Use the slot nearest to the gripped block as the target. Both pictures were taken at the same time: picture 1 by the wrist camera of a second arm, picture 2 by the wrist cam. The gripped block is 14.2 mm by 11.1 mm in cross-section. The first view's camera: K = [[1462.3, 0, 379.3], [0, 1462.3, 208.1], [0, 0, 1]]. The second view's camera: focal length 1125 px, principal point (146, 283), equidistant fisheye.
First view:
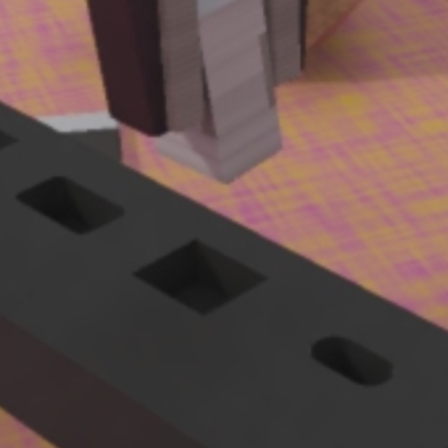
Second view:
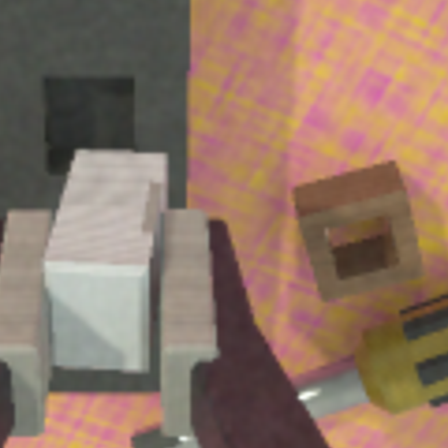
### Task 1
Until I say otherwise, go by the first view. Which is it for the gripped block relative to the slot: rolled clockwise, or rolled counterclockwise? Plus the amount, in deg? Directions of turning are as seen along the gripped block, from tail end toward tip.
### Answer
0°

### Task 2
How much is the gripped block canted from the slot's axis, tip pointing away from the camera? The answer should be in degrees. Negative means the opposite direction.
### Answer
2

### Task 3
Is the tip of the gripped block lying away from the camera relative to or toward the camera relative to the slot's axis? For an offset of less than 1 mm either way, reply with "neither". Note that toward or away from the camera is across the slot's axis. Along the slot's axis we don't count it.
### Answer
away

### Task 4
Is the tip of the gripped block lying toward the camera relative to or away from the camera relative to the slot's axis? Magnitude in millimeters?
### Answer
away, 2.9 mm
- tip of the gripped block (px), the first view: (220, 155)
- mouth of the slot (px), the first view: (199, 276)
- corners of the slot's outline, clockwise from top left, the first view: (130, 274), (195, 238), (269, 278), (204, 316)
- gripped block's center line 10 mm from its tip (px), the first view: (209, 93)
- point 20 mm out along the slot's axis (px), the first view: (191, 155)
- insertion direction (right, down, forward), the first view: [0.00, 0.85, 0.52]
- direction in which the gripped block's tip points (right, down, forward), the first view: [0.08, 0.83, 0.56]
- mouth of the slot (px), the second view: (89, 126)
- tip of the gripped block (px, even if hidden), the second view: (122, 198)
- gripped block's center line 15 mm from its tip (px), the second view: (108, 263)
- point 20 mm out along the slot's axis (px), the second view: (83, 204)
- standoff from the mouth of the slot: 18.1 mm
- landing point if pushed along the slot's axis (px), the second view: (125, 128)
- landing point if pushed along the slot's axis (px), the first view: (226, 263)

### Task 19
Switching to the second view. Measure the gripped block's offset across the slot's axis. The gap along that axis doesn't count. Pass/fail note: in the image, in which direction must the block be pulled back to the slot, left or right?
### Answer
Left

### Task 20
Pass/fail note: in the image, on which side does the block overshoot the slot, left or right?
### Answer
Right
